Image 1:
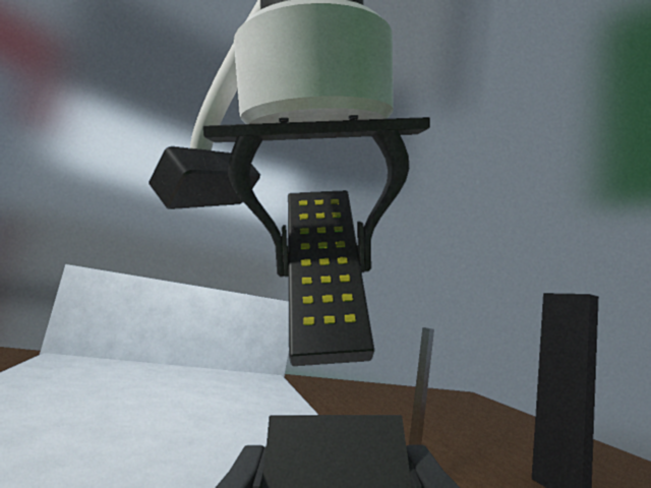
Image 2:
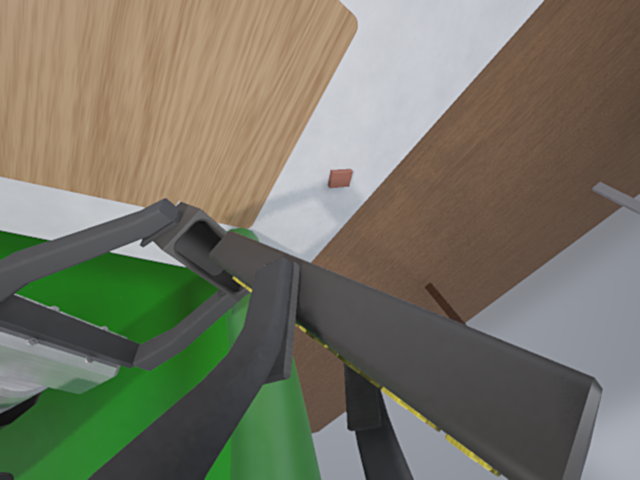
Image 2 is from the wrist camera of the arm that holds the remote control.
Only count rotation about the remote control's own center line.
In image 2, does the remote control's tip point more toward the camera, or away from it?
Away
